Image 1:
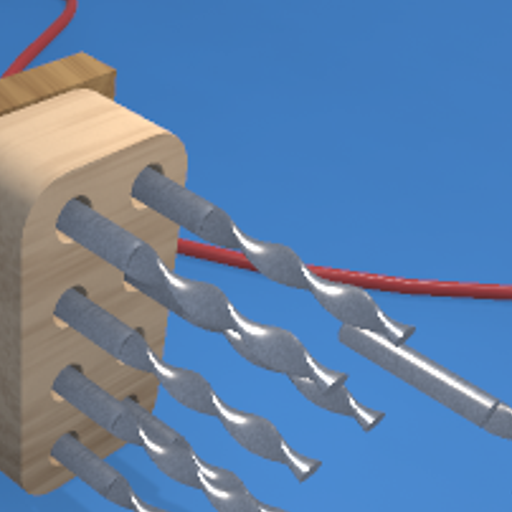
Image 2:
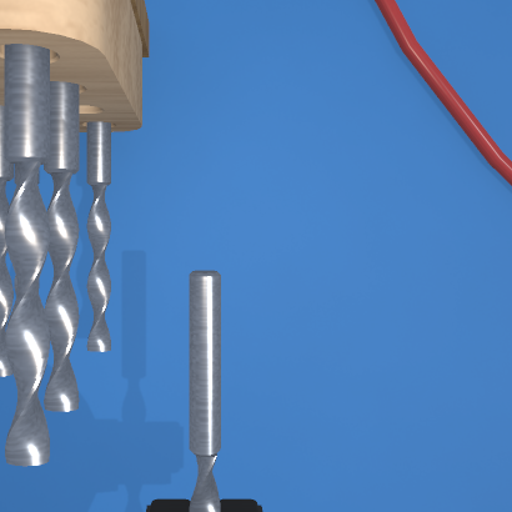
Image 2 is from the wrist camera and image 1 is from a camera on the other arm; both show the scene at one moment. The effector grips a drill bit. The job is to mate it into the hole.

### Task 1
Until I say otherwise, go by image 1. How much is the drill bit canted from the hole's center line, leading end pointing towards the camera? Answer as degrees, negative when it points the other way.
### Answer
0

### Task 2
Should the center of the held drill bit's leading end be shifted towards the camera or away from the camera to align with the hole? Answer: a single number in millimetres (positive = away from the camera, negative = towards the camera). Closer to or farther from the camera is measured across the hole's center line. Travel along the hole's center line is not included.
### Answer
-12

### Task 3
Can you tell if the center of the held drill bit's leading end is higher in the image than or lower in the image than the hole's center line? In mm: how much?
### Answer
29 mm higher

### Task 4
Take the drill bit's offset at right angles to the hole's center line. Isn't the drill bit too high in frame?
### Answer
Yes
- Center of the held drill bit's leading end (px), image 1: (345, 327)
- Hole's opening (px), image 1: (131, 346)
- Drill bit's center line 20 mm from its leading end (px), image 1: (419, 371)
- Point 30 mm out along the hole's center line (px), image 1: (227, 411)
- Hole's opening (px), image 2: (83, 109)
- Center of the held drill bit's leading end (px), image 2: (204, 271)
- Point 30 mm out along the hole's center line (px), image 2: (83, 233)
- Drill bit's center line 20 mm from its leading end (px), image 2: (204, 365)
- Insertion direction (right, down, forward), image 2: [0.00, -1.00, 0.00]
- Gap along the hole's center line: 38 mm
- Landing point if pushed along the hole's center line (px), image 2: (204, 96)
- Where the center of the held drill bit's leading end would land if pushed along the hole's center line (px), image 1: (220, 252)

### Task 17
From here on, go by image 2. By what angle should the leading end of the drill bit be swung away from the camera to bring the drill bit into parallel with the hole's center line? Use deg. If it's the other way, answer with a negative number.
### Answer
0
